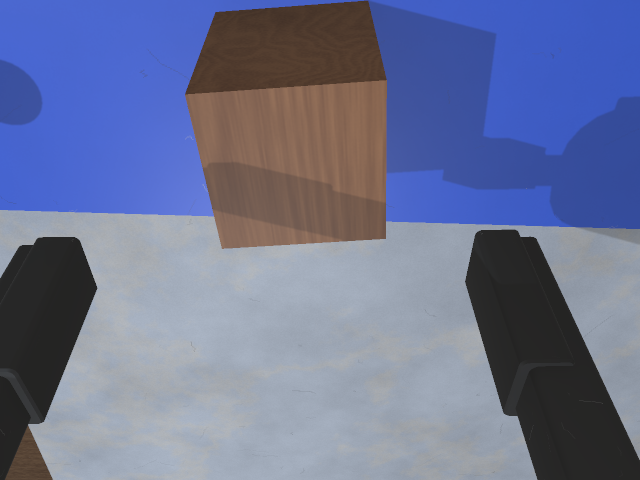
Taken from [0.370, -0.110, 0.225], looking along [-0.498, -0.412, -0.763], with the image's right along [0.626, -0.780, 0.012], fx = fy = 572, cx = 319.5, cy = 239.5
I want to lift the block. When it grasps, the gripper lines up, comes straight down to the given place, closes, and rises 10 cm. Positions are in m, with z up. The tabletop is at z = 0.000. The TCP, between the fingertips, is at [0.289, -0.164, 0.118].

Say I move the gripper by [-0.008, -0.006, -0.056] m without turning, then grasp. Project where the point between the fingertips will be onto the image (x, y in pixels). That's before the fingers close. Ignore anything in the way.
[287, 169]

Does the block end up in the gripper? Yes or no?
Yes
